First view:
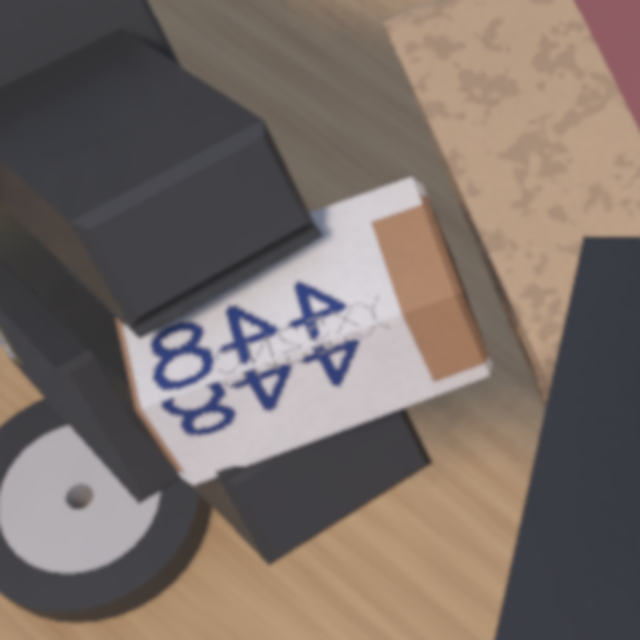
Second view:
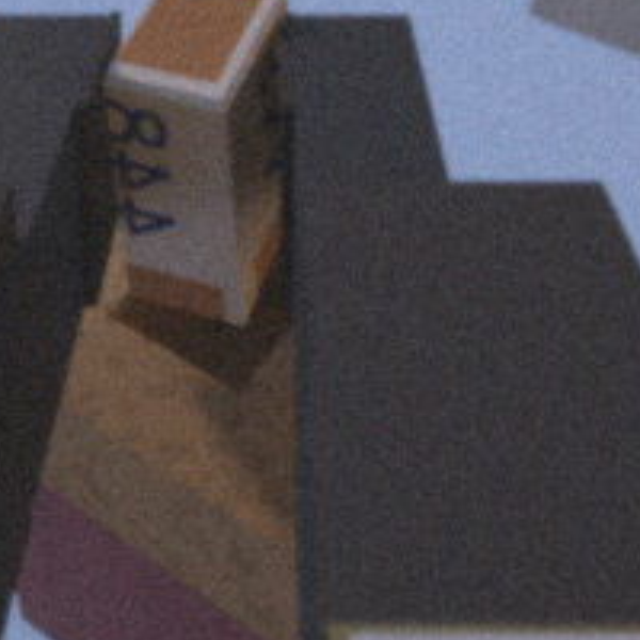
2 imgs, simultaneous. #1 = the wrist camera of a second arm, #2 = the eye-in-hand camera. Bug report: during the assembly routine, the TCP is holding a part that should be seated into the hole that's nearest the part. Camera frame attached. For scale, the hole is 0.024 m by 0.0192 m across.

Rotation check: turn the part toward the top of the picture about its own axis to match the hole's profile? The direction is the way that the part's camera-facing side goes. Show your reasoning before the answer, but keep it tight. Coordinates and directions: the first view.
Across its tip, its midline runs from (438, 221) to (477, 328)
Matched to the hole, that would run from (433, 210) to (482, 339)
So it's rolled about 15° toward the top of the picture
Answer: No
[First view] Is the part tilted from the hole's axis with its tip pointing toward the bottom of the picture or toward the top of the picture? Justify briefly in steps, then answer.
Tip at (457, 274)
30 mm back along its center line: (207, 364)
If it were straight, that would be at (212, 376)
The difference has a component of 13.4 px toward the top of the picture
At about 8.84 px/mm, that's 13.4 / 8.84 = 1.5 mm
Its back end leans asin(1.5 / 30) = 3° that way, so its tip points toward the bottom of the picture
Answer: Down
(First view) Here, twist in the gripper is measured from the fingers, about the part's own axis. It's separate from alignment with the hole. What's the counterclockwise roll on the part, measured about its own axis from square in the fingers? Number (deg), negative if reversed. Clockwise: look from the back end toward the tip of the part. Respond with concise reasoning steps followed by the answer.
Across its tip, its midline runs from (438, 221) to (477, 328)
Square in the fingers, that would run from (446, 240) to (469, 309)
So it's rolled about 19° clockwise
Answer: -19
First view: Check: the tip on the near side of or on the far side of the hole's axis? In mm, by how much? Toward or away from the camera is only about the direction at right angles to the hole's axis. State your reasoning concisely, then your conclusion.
The first view: tip at (457, 274), hole at (492, 268)
The second view: tip at (216, 251), hole at (232, 284)
Let g be the gap along the axis, d the offset away from the first view's camera, and s the offset downward in the first view
s ≈ -0.9 mm
In the first view it looks 3.9 mm out along the axis: 1.0 g + 0.02 d = 3.9
In the second view it looks 4.1 mm out along the axis: 0.65 g - 0.69 d + 0.31 s = 4.1
Solving: g = 4.0 mm, d = -2.6 mm
Answer: Near side, 2.6 mm
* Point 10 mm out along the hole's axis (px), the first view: (412, 301)
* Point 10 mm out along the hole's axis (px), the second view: (230, 229)
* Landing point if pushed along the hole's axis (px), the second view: (217, 273)
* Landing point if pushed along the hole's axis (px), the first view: (489, 260)
